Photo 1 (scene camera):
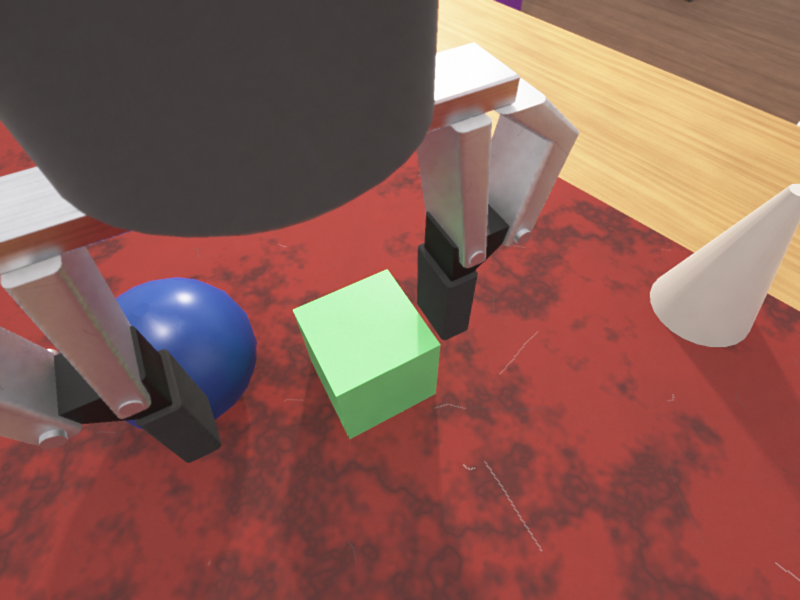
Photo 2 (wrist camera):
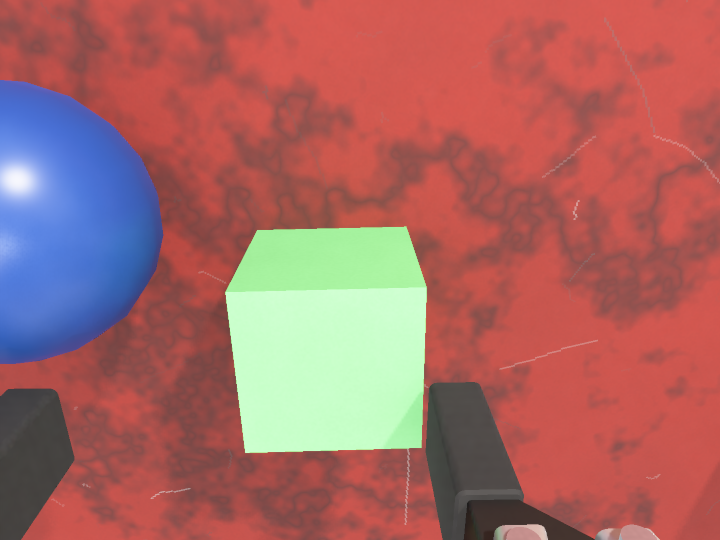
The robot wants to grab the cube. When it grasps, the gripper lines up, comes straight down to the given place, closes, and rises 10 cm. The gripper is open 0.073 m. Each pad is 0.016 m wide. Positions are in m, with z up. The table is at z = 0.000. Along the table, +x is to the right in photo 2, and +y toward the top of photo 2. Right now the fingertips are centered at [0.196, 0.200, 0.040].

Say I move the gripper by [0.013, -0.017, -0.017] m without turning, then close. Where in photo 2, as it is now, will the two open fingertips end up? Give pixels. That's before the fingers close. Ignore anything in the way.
[171, 437] and [468, 433]

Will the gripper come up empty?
Yes.
